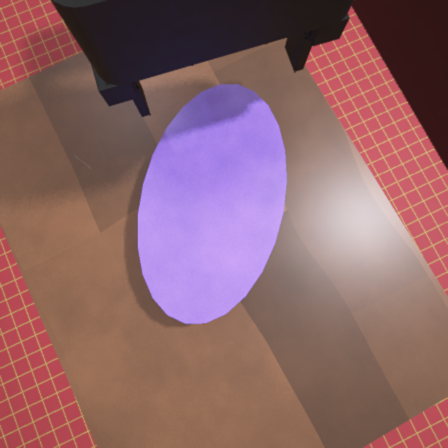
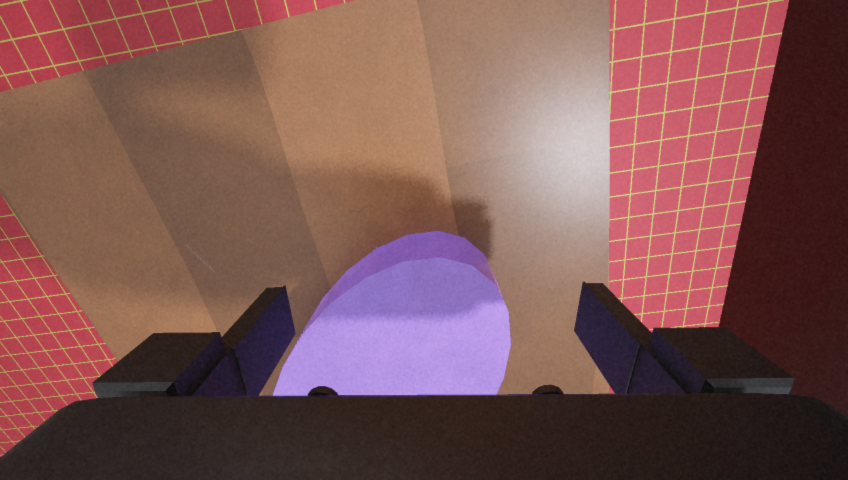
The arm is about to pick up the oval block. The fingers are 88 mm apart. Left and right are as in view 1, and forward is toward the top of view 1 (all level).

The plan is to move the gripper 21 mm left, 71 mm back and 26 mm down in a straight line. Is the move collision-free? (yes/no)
no
